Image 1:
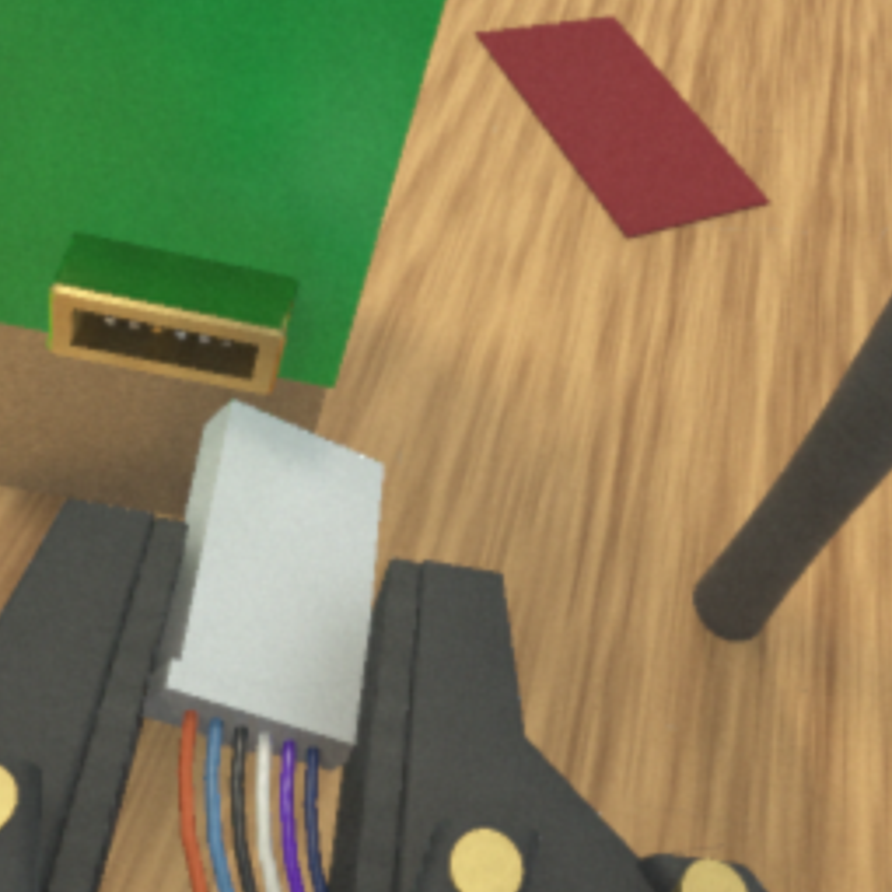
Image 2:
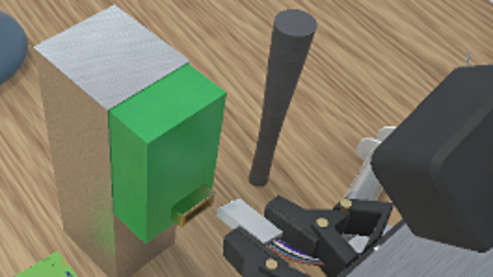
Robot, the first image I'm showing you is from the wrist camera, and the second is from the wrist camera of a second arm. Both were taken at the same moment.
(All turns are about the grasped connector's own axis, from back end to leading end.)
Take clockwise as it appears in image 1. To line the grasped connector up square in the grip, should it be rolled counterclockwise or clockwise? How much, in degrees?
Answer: Counterclockwise, 23°
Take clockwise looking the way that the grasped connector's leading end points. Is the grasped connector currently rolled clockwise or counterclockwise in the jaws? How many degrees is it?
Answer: Clockwise, 23°
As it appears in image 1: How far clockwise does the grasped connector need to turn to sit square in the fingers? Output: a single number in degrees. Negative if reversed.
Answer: -23
